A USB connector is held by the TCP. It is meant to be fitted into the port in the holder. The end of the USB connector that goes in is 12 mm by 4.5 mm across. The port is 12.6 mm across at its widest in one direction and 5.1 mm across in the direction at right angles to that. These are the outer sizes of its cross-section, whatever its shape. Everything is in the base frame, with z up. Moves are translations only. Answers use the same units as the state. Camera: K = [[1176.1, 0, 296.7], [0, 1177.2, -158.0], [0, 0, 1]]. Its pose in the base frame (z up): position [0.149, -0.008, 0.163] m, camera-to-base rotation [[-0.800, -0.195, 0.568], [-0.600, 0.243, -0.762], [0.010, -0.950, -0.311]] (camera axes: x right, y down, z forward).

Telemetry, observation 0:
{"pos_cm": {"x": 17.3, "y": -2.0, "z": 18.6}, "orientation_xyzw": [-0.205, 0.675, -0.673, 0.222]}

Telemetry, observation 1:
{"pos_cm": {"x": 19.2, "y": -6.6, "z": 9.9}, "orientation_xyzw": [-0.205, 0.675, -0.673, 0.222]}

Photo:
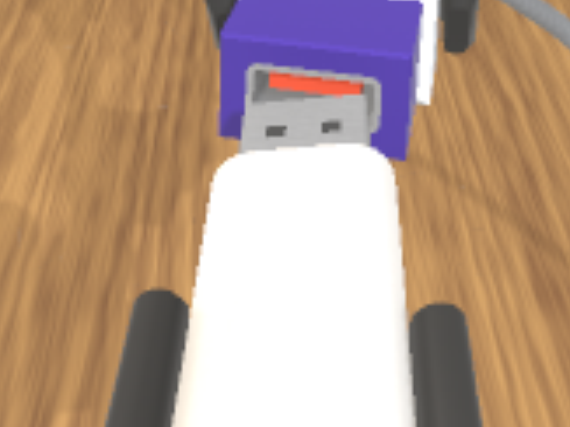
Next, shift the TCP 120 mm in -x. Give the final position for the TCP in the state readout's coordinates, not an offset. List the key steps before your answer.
Now at {"x": 19.2, "y": -6.6, "z": 9.9}
Move by {"x": -12.0, "y": 0.0, "z": 0.0}
x: 19.2 - 12.0 = 7.2
y: -6.6 + 0.0 = -6.6
z: 9.9 + 0.0 = 9.9
So: {"x": 7.2, "y": -6.6, "z": 9.9}
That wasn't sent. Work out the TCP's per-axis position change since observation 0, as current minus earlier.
{"x": 1.9, "y": -4.6, "z": -8.7}
